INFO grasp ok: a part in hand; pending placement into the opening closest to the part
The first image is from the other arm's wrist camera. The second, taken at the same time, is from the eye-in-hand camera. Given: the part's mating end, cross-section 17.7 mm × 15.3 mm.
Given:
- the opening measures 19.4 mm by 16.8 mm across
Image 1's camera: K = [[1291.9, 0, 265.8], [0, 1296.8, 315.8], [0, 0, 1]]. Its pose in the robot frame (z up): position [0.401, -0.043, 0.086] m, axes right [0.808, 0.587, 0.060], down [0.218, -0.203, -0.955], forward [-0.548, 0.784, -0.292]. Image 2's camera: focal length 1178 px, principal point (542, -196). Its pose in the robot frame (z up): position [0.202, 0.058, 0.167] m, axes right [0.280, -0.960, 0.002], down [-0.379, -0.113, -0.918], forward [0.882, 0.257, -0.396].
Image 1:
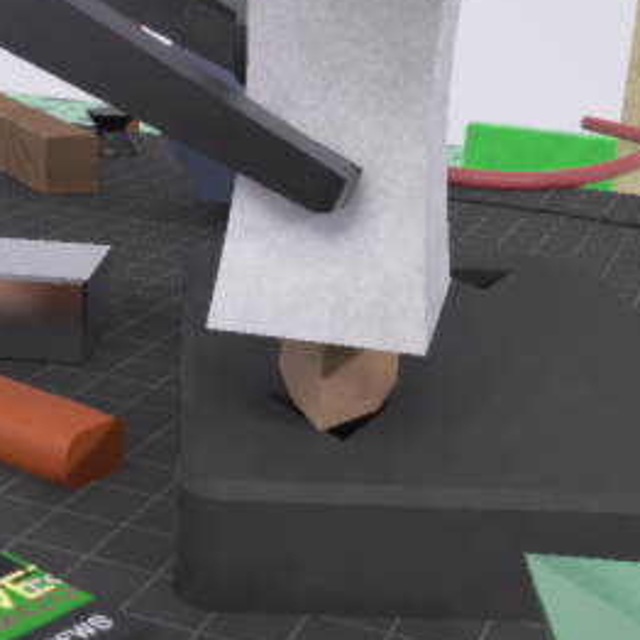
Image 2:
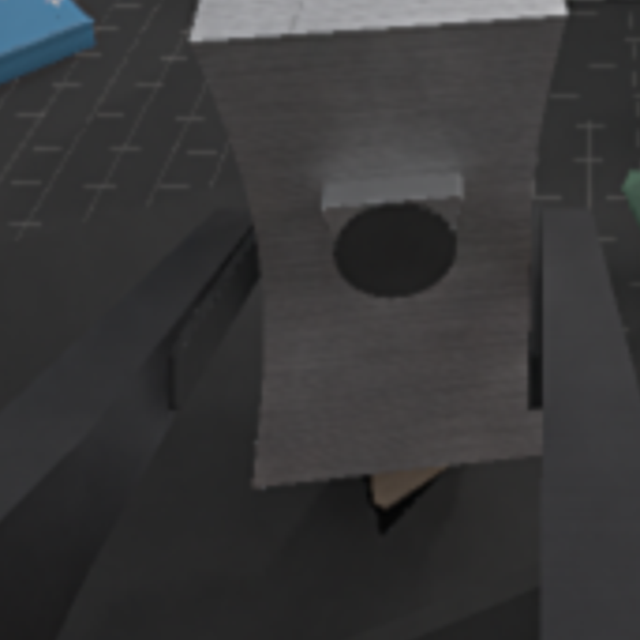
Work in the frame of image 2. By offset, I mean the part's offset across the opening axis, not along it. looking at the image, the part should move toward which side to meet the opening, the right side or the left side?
the left side
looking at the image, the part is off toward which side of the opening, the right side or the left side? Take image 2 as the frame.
the right side
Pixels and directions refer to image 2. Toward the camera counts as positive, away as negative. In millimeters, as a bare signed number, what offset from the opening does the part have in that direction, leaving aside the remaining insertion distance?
0.6
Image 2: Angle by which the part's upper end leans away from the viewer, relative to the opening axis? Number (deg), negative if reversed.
0
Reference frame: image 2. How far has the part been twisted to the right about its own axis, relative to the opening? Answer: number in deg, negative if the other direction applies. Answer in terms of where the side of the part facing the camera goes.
-16
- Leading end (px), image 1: (329, 412)
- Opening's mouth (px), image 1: (334, 410)
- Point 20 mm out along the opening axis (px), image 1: (345, 279)
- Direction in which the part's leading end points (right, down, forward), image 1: [-0.06, 0.96, 0.29]
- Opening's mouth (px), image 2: (401, 458)
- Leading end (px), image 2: (413, 460)
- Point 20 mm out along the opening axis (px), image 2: (395, 353)
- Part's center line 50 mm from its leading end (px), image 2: (395, 174)
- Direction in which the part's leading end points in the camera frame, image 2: [0.00, 0.92, 0.40]
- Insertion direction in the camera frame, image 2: [0.00, 0.92, 0.40]
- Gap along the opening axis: 0.2 mm
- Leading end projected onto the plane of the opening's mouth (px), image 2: (413, 460)
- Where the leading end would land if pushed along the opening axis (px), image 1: (329, 413)
